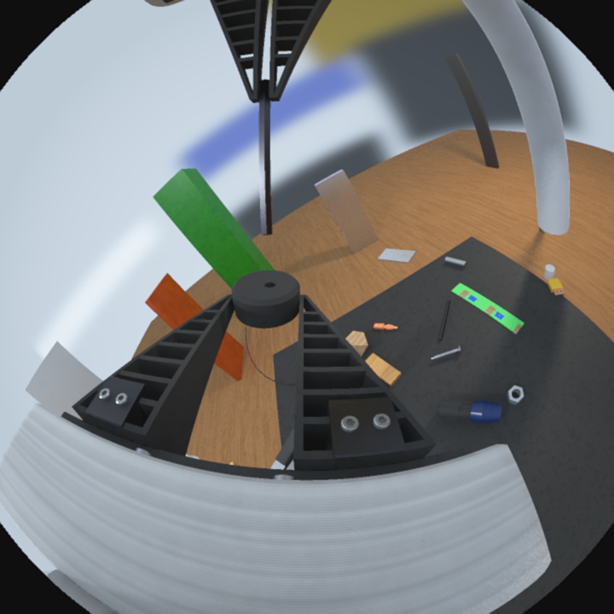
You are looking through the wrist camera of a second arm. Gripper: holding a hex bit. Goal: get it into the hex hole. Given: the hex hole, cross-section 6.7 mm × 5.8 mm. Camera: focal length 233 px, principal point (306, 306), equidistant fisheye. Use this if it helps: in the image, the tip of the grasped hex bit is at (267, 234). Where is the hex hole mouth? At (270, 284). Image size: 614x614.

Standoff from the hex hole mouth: 27.8 mm
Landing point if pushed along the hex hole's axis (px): (269, 284)
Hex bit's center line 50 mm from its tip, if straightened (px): (264, 129)
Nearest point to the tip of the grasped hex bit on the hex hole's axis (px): (267, 234)

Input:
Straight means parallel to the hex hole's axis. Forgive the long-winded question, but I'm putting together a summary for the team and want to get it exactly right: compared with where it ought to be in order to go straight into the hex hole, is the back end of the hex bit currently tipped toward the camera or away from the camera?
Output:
Away

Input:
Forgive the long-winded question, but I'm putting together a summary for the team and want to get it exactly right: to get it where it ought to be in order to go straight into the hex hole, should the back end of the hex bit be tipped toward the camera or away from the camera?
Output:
Toward

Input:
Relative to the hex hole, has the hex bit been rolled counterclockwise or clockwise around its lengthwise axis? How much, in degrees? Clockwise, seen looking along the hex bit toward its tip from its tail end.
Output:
Hard to tell from this view: somewhere between 25.0° clockwise and 13.0° counterclockwise. I'd look again from closer, or from another side.
